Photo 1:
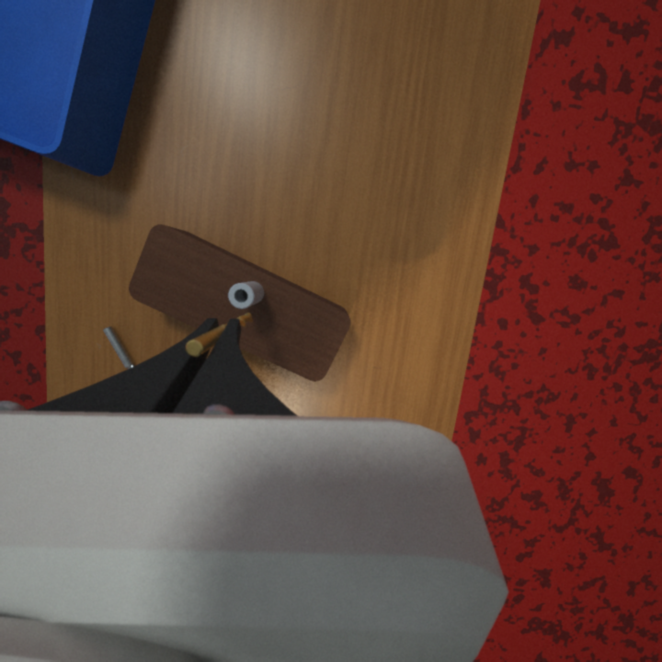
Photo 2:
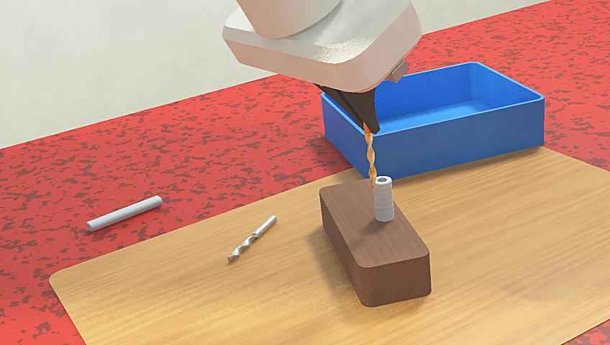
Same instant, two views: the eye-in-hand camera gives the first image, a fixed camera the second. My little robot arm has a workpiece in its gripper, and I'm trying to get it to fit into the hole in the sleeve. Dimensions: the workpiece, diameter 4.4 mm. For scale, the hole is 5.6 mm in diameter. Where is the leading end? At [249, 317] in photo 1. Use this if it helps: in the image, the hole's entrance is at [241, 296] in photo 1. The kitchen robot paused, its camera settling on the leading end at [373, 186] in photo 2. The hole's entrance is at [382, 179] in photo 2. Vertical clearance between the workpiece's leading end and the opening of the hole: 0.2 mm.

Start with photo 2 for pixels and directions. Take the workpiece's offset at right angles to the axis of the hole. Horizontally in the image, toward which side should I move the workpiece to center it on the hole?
The right.
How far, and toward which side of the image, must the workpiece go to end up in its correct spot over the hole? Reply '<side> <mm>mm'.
right 5mm
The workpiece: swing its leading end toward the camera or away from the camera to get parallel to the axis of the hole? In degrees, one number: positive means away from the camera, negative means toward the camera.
1
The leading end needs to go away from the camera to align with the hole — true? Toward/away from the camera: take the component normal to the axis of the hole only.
Yes
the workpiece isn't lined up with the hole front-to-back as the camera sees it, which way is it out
forward, toward the camera
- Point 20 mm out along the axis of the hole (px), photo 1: [227, 300]
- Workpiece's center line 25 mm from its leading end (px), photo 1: [231, 327]
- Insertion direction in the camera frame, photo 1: [-0.01, -0.17, 0.98]
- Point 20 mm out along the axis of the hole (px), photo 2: [379, 147]
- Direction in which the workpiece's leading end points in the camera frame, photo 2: [0.13, 0.91, 0.39]
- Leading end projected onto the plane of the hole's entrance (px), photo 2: [374, 186]
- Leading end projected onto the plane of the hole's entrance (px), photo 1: [249, 317]
